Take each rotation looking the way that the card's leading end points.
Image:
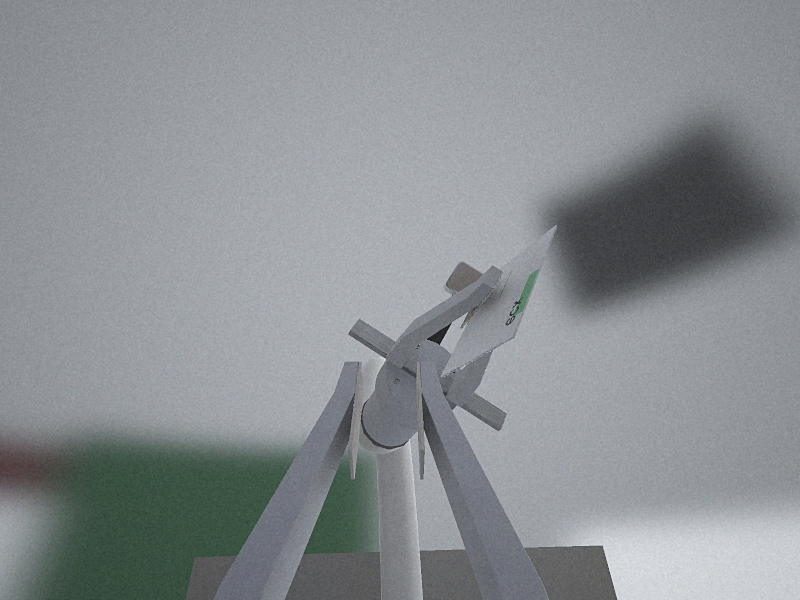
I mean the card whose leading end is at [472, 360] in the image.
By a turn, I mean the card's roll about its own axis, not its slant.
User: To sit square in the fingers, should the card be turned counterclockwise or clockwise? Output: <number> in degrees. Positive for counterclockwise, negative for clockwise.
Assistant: -11
